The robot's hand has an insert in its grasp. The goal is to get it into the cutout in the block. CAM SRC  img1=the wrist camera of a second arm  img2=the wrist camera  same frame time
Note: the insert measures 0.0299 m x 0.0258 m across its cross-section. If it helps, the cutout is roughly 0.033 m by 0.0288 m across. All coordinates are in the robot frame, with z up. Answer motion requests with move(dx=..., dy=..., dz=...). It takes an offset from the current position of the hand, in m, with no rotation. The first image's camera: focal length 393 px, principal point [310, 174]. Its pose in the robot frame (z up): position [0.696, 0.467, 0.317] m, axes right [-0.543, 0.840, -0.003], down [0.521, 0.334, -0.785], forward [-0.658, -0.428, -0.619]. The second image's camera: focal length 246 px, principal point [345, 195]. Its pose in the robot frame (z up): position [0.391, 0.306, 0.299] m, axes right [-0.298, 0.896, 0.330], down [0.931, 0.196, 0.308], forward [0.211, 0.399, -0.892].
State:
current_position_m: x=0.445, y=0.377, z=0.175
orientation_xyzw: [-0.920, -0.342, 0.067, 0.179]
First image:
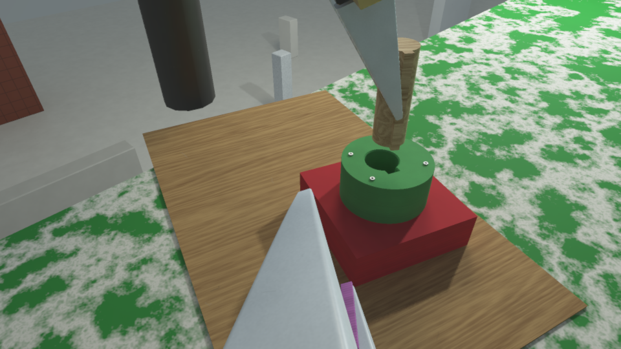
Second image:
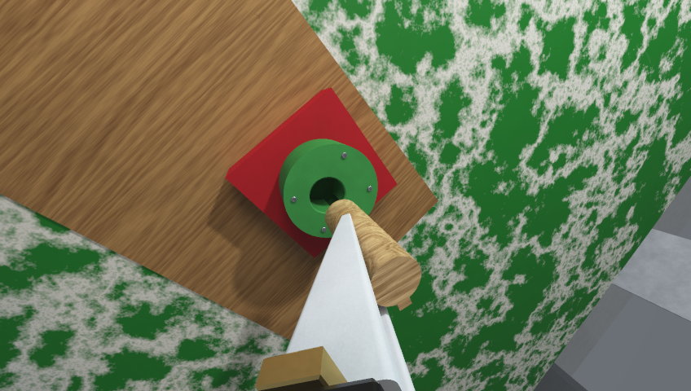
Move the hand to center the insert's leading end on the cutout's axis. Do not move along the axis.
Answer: move(dx=-0.006, dy=-0.005, dz=0.000)

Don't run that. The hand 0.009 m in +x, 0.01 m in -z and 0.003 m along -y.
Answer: move(dx=0.009, dy=-0.003, dz=-0.010)

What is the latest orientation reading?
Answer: [-0.920, -0.342, 0.067, 0.179]
